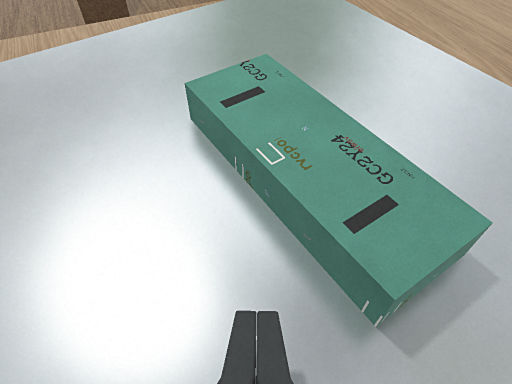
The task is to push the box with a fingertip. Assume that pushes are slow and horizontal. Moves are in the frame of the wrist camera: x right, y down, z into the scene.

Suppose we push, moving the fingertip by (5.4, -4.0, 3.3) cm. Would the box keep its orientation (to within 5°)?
No.

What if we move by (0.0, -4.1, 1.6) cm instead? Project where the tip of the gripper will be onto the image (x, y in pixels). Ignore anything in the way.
(256, 211)
